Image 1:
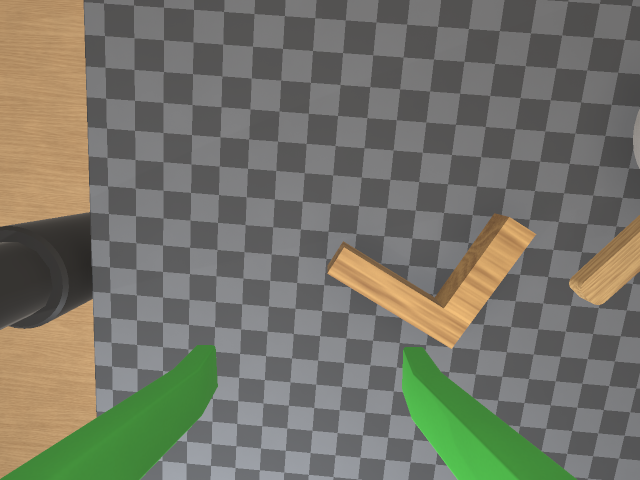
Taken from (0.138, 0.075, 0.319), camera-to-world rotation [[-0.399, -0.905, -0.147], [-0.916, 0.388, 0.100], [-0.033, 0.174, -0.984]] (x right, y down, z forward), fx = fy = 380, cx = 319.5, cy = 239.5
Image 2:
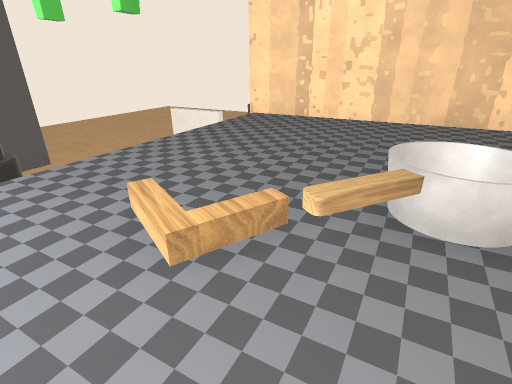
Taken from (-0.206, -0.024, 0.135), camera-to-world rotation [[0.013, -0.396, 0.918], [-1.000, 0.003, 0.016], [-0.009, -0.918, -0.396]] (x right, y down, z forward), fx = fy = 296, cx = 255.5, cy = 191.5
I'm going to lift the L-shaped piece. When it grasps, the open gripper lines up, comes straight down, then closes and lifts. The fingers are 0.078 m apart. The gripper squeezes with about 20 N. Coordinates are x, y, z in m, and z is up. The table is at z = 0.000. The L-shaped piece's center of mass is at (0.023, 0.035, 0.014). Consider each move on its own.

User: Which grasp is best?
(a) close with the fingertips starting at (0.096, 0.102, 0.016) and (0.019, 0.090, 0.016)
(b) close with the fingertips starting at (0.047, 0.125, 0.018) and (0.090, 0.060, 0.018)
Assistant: (b)
